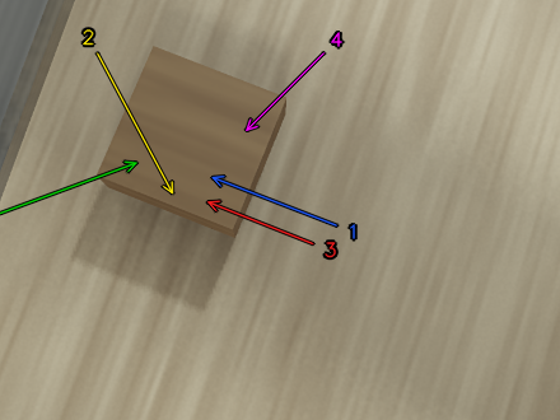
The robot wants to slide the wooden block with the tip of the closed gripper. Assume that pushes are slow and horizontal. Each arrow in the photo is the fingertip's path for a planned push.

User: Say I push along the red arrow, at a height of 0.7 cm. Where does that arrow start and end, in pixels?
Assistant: From (313, 243) to (208, 202)

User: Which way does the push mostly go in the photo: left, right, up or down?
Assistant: left

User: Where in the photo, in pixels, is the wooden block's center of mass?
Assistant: (194, 143)

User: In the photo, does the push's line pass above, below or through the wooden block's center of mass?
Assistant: Below it

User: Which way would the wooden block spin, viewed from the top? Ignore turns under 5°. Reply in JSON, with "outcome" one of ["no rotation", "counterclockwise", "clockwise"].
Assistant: {"outcome": "clockwise"}
